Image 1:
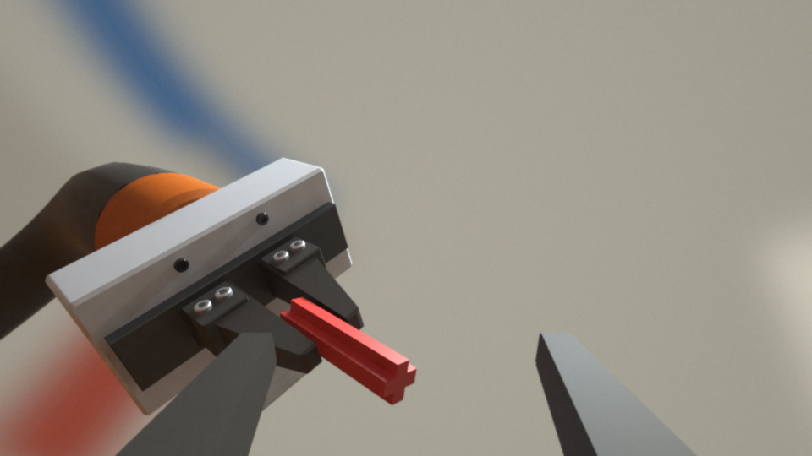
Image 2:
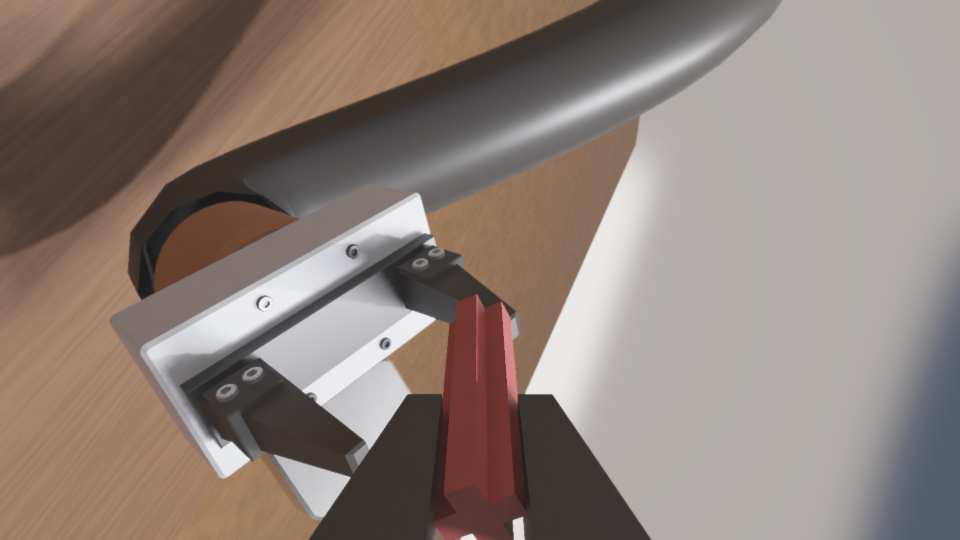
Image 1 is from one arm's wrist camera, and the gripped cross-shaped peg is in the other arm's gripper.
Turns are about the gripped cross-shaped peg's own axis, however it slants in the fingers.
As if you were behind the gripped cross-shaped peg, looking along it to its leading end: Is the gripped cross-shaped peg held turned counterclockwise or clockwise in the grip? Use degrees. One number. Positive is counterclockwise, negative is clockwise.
26.0
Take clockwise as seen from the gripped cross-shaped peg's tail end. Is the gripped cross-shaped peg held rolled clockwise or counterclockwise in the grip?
counterclockwise
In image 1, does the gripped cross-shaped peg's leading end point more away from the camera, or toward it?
toward
